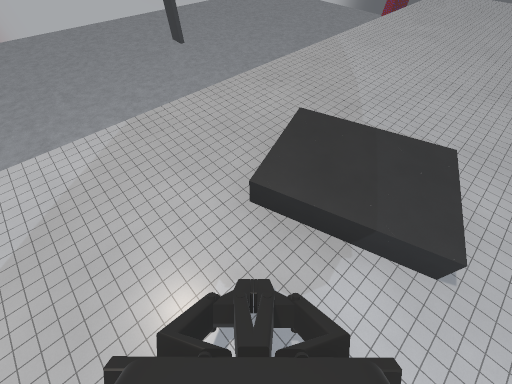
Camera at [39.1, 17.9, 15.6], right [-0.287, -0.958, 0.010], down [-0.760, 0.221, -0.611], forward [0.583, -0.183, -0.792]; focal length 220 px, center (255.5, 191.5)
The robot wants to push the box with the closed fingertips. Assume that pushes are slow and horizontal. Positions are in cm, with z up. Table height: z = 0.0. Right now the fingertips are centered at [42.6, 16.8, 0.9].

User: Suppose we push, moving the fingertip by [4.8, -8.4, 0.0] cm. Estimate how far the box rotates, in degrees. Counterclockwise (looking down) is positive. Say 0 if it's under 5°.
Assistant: 0
